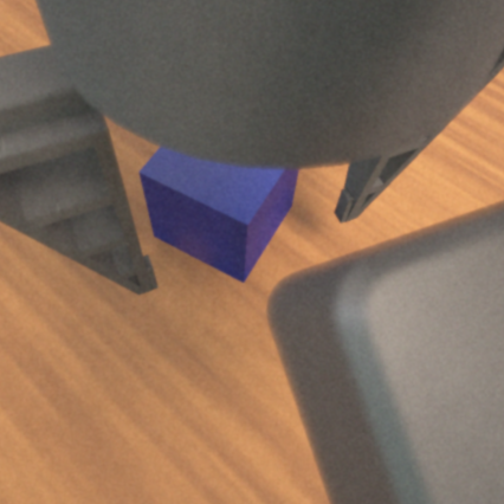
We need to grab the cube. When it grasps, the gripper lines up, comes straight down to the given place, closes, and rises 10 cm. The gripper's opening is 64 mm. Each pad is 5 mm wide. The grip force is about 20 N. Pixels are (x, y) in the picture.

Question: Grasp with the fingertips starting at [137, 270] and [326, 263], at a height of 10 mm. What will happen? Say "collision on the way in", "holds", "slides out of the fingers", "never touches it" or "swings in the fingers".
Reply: slides out of the fingers
